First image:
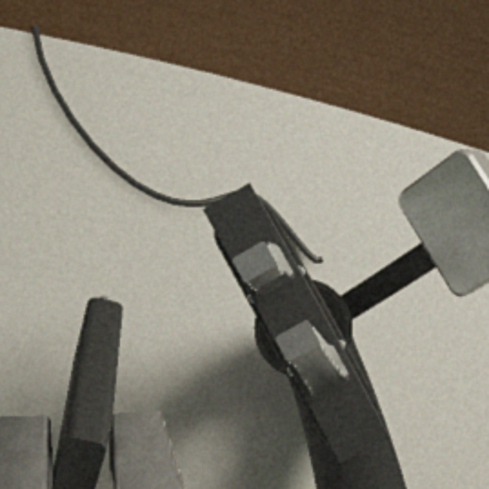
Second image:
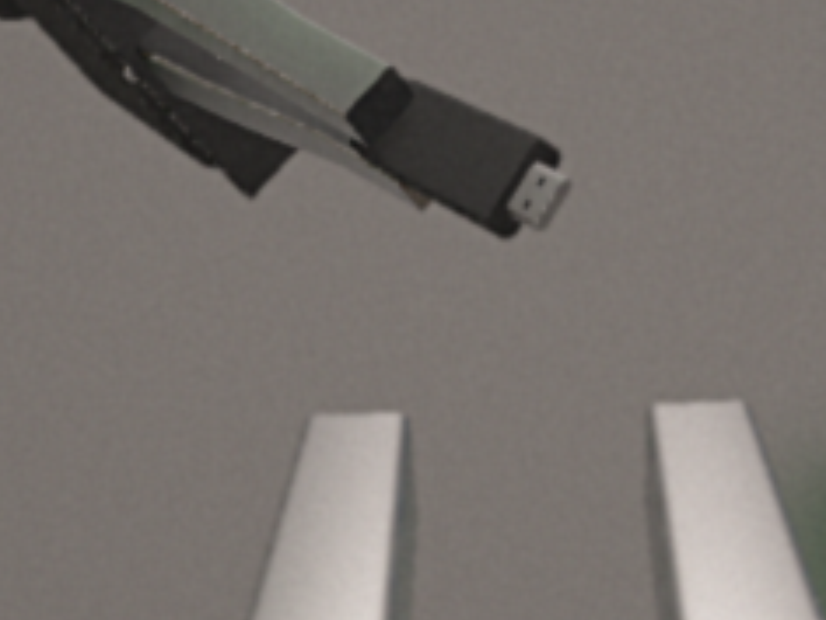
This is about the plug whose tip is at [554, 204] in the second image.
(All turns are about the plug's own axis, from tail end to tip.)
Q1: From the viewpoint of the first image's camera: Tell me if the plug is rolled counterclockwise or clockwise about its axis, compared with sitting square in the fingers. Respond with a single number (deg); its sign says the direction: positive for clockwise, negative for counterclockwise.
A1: 13
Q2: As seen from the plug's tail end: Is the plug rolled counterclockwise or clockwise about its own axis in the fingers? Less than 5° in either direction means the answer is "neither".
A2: Clockwise
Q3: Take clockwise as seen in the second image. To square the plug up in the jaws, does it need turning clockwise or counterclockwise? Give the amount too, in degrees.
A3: Clockwise, 13°
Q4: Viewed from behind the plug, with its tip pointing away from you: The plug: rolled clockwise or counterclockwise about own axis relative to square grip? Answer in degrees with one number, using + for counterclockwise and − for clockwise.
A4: -13
